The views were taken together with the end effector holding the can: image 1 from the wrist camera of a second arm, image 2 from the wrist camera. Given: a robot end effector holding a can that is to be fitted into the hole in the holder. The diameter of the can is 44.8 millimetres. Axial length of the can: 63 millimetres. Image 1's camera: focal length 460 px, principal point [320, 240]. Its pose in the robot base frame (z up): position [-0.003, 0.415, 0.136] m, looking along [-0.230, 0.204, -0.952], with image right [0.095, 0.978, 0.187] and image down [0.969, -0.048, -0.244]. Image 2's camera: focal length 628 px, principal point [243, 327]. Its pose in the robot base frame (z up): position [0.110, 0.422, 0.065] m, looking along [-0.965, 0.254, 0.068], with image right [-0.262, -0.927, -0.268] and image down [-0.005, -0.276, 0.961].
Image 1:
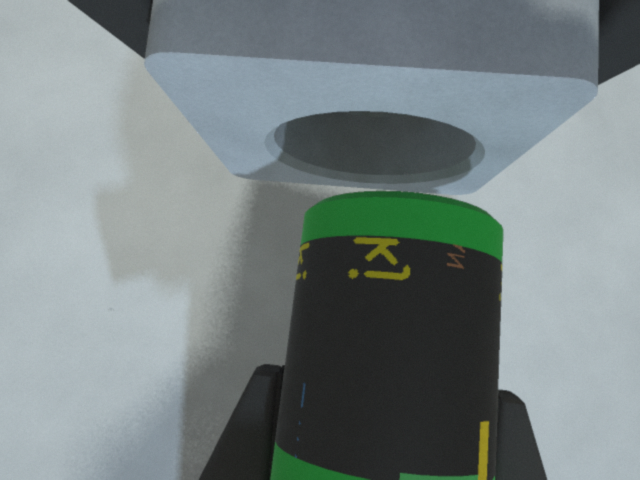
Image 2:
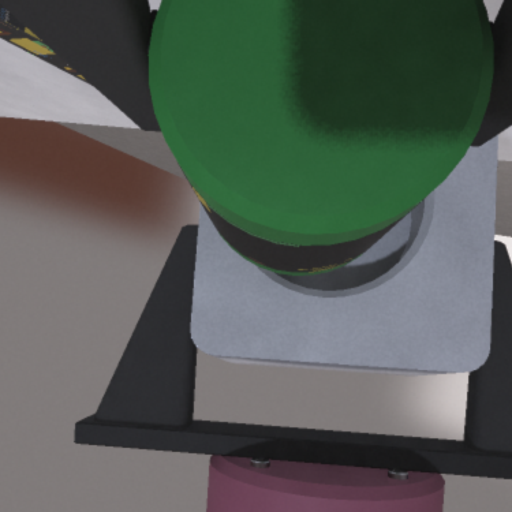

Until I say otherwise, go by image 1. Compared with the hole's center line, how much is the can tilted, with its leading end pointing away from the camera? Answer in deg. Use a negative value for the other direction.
5
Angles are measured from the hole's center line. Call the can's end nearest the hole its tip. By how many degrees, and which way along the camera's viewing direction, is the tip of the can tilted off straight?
5° away from the camera
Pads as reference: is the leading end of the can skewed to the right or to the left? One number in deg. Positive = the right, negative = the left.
1
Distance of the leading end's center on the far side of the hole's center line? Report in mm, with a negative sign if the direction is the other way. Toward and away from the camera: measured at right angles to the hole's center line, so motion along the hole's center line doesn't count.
0
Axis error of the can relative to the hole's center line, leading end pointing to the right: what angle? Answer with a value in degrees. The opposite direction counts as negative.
1
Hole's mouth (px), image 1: [371, 155]
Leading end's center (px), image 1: [400, 219]
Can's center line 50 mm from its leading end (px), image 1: [381, 448]
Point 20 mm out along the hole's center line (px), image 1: [365, 237]
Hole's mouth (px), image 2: [330, 196]
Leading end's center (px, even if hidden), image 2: [300, 178]
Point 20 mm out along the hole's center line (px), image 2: [336, 168]
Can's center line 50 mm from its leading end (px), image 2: [313, 95]
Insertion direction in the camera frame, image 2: [0.07, 0.09, 0.99]
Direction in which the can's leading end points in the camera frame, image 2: [0.05, 0.01, 1.00]
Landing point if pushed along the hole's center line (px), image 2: [299, 198]
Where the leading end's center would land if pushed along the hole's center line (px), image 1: [404, 156]
